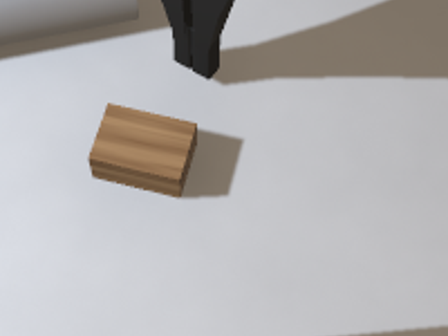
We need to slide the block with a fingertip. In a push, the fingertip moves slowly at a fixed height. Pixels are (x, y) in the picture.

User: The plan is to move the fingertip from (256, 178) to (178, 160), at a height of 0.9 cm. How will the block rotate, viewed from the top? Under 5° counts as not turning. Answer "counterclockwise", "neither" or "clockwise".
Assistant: neither
